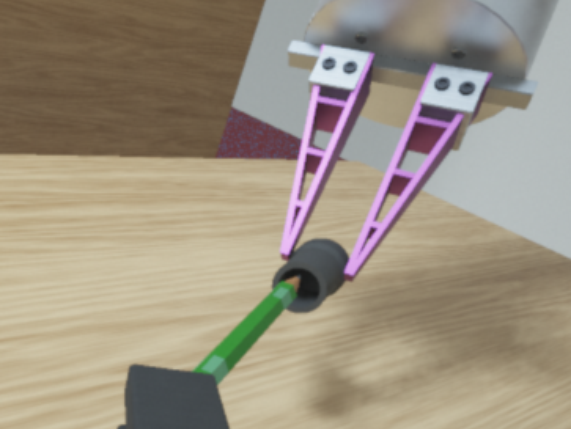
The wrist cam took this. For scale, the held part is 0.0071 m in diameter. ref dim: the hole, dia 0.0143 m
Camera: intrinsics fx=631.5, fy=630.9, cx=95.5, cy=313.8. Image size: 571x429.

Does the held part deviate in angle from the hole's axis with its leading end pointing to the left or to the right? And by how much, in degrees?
0°

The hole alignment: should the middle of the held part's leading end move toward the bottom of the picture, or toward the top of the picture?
Down

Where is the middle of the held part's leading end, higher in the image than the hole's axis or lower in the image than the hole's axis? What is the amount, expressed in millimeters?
8.0 mm higher

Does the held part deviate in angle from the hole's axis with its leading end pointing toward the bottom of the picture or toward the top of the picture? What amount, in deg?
3° up

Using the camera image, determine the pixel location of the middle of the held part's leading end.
(299, 276)

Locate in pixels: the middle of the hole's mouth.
(298, 288)

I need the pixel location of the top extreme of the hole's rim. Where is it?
(301, 268)

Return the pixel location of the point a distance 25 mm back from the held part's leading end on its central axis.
(275, 302)

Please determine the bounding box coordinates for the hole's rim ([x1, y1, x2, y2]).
[277, 267, 320, 307]

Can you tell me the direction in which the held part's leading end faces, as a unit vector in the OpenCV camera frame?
[0.53, -0.35, 0.77]

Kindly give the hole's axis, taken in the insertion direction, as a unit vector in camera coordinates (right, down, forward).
[0.53, -0.31, 0.79]

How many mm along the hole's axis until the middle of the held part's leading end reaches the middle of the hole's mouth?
12.8 mm

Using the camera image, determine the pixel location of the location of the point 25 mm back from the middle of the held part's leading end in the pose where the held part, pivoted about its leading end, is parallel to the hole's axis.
(275, 299)

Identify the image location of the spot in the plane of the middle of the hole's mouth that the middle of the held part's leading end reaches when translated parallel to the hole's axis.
(310, 266)
